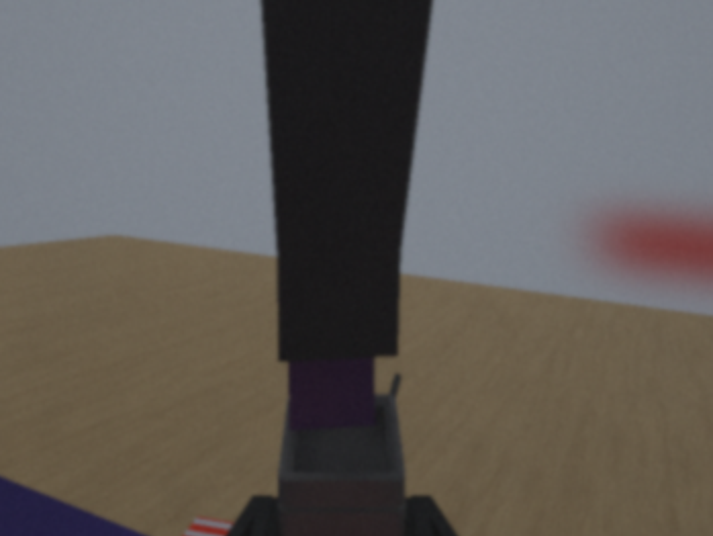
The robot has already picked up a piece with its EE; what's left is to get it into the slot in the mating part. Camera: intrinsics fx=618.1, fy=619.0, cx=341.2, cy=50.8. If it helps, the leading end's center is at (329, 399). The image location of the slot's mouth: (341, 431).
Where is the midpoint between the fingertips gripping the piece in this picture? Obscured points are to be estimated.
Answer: (333, 315)
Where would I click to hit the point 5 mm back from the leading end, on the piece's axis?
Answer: (329, 377)
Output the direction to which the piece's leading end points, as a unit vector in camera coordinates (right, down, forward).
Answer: [0.00, 0.99, 0.12]
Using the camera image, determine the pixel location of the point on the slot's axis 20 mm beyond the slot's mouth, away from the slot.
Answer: (341, 343)
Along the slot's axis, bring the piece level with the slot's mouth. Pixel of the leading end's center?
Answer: (329, 420)
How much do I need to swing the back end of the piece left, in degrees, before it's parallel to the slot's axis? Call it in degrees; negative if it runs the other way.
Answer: 0
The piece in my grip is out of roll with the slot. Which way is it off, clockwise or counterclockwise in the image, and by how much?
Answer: Counterclockwise, by 5°.
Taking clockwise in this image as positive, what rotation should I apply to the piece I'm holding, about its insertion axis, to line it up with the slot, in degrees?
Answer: +5°
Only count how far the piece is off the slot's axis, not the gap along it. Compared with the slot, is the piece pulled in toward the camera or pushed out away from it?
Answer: Pushed out
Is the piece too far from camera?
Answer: Yes
